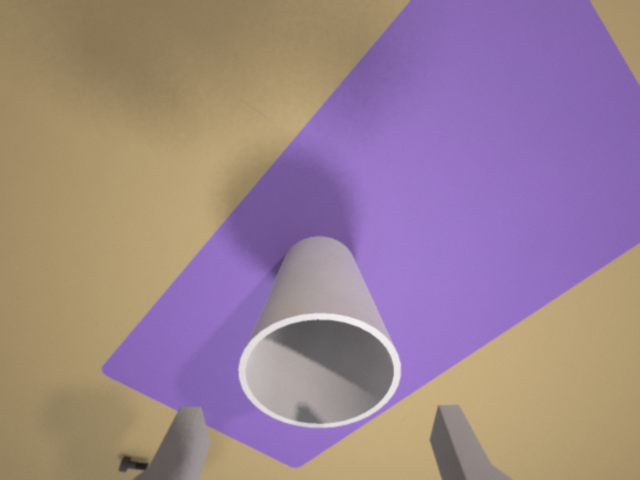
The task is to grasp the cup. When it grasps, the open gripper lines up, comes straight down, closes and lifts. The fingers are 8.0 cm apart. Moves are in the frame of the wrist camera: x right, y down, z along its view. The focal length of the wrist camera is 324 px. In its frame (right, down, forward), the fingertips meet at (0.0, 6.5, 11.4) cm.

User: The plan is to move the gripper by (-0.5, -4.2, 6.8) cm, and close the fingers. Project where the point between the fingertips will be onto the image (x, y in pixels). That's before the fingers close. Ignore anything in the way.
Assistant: (311, 280)

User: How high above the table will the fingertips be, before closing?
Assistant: 7.6 cm

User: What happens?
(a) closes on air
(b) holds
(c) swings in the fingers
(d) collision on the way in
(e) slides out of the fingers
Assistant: e
